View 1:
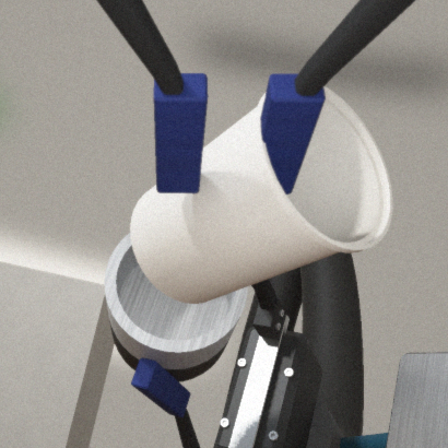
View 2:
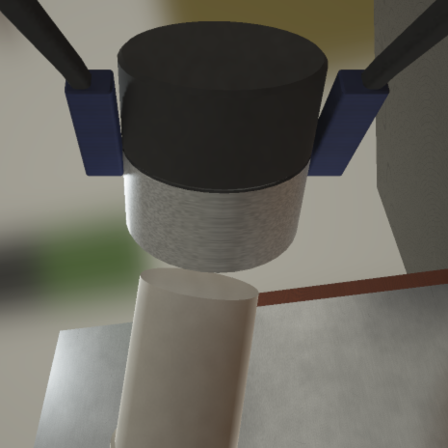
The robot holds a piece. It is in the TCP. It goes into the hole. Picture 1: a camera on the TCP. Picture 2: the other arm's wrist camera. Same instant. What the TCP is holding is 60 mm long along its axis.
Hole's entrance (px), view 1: (176,281)
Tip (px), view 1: (184,242)
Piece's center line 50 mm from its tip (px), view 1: (300,177)
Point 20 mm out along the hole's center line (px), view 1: (179,258)
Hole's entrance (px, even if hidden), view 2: (210,214)
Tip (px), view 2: (199,282)
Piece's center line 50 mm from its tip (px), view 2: (178,426)
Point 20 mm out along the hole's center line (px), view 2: (207,264)
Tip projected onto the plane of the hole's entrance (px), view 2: (202,215)
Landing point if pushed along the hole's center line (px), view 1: (179,275)
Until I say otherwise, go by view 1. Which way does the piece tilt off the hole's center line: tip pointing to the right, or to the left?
Left
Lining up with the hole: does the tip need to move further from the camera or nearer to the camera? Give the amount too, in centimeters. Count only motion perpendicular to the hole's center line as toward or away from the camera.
Nearer, 0.24 cm
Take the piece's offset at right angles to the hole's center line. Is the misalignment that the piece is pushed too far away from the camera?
Yes
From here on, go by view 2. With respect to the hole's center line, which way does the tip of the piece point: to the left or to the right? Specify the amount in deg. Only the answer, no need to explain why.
Right, 5°
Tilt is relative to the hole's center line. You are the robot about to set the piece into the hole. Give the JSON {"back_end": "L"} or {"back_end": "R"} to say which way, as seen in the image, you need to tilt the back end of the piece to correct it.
{"back_end": "R"}
